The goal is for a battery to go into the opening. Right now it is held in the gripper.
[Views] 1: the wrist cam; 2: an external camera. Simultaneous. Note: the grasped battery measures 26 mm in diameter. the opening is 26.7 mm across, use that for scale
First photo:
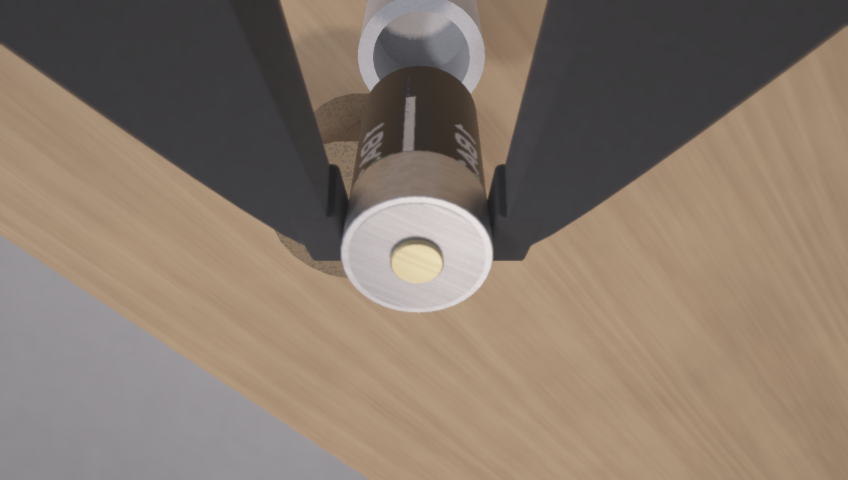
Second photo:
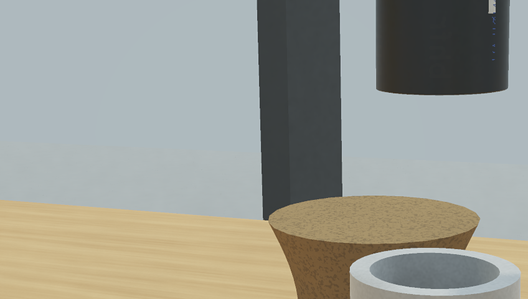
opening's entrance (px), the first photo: (421,59)
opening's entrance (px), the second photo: (433,269)
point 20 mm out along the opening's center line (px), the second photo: (434,175)
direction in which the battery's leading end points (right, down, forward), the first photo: [0.01, -0.62, 0.78]
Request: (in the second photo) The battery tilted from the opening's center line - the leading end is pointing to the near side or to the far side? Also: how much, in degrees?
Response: 0.1° to the near side
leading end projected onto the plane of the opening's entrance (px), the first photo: (420,52)
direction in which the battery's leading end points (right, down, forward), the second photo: [0.02, 0.99, 0.16]
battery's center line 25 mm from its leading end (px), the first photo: (418,178)
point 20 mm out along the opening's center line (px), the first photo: (421,91)
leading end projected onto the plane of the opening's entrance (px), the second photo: (440,271)
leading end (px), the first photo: (420,118)
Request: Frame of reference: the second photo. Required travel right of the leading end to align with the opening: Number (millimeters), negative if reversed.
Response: -1.4
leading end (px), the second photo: (441,89)
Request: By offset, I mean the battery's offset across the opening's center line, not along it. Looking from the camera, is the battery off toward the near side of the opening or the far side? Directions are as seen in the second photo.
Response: Near side
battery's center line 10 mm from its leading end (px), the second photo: (441,39)
